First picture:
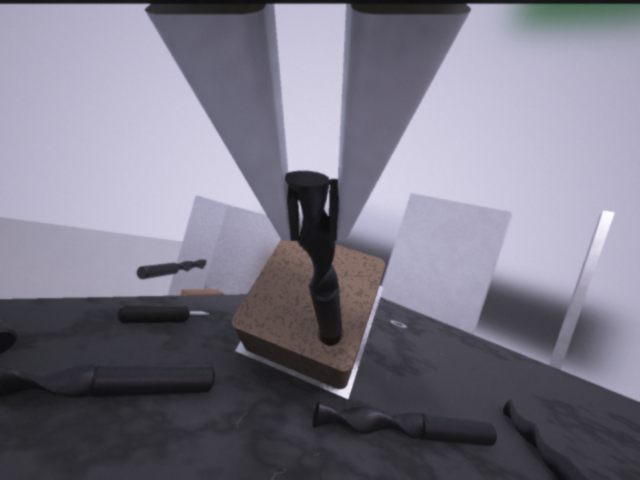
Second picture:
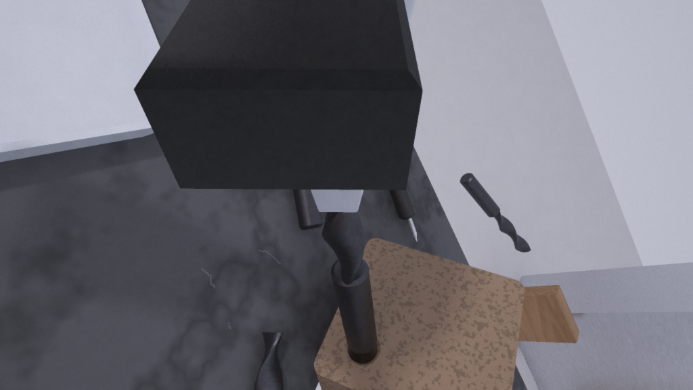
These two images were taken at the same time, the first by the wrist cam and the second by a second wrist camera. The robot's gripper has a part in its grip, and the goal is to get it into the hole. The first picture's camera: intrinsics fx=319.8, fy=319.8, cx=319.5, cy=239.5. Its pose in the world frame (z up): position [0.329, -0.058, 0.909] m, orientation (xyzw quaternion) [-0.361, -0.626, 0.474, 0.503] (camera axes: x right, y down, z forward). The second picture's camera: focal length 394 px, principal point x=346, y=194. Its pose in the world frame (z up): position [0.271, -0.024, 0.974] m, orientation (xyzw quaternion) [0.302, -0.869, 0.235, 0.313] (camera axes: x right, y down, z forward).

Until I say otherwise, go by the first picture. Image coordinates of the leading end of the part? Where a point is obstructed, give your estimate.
x=330, y=327
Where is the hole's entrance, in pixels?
x=330, y=333
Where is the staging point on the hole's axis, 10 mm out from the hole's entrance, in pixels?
x=330, y=325
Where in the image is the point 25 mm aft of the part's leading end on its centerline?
x=327, y=308
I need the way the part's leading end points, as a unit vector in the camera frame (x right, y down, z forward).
[0.08, 0.57, 0.82]
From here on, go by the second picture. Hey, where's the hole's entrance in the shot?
x=362, y=347
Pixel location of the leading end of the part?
x=362, y=340
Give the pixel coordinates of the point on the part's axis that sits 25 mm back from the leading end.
x=356, y=305
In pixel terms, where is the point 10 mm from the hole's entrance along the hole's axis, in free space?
x=361, y=337
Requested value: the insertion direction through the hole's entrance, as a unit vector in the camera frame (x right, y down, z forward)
[0.05, 0.66, 0.75]
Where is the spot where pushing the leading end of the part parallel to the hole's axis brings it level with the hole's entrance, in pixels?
x=362, y=347
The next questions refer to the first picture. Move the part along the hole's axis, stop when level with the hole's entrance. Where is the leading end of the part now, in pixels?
x=330, y=333
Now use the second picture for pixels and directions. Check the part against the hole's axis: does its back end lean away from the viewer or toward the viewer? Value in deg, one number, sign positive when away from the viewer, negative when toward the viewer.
5
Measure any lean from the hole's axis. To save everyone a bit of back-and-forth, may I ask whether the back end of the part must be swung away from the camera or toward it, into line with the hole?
Toward
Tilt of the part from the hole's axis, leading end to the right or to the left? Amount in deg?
Right, 3°
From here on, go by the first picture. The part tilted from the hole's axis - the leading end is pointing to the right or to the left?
Right
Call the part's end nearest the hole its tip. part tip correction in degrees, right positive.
-5
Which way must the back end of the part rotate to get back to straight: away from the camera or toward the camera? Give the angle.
Away from the camera, 4°
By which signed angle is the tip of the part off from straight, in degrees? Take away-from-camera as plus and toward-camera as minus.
+4°
